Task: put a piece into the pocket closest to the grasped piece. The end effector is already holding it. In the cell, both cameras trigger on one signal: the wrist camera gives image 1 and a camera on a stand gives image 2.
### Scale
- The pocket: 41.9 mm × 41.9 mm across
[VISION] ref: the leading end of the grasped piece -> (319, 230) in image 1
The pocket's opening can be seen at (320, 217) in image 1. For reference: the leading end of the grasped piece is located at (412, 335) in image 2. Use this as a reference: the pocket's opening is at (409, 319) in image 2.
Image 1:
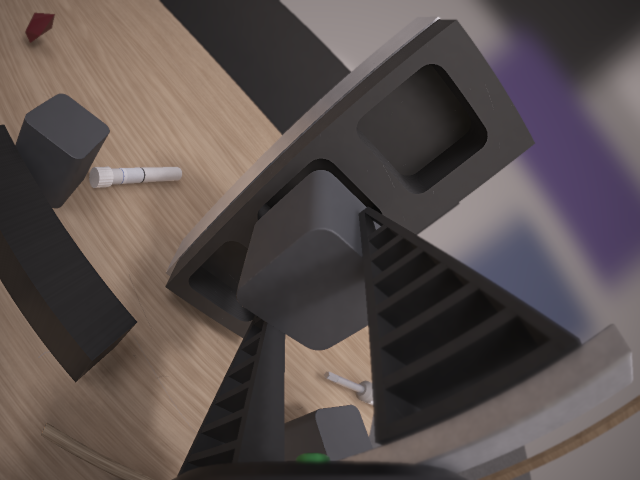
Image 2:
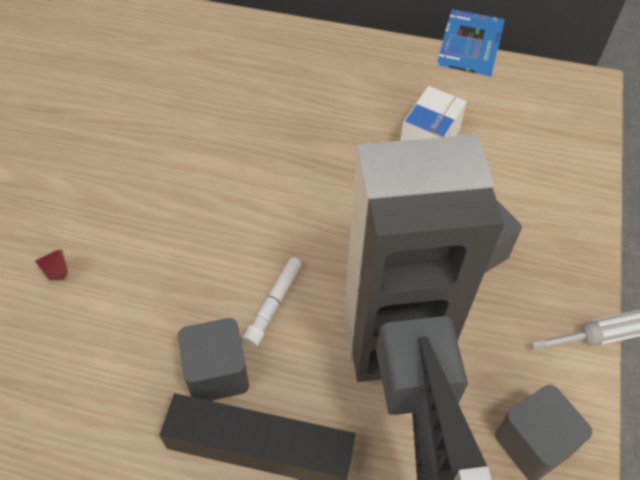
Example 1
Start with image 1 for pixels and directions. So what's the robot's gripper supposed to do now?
It's lined up and straight, so guide it straight in.
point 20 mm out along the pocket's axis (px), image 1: (320, 245)
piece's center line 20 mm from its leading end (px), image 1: (319, 262)
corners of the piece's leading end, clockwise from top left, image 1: (247, 229), (321, 163), (391, 232), (318, 284)
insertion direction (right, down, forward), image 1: [0.00, -0.57, 0.82]
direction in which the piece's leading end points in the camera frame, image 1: [0.00, -0.57, 0.82]
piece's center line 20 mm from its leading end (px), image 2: (419, 367)
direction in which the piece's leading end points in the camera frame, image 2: [-0.13, -0.83, 0.55]
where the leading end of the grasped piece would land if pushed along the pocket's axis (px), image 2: (409, 319)
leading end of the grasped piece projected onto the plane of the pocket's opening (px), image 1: (319, 217)
